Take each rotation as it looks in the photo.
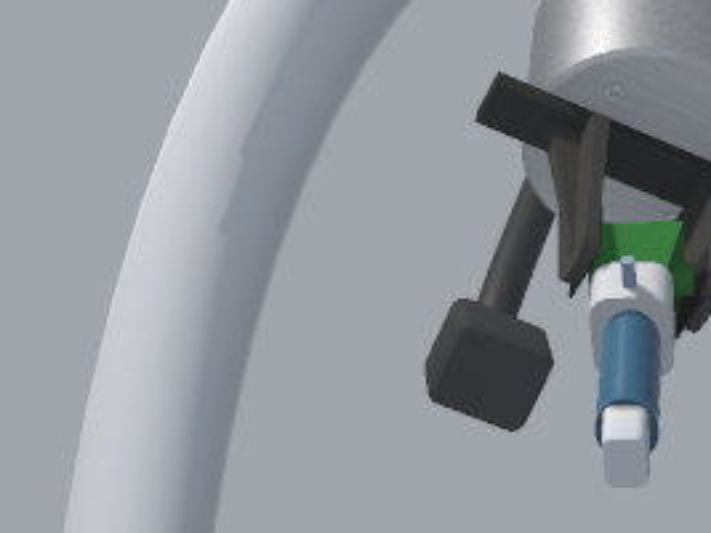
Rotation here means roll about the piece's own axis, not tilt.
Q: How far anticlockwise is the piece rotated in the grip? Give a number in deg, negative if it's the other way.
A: 30
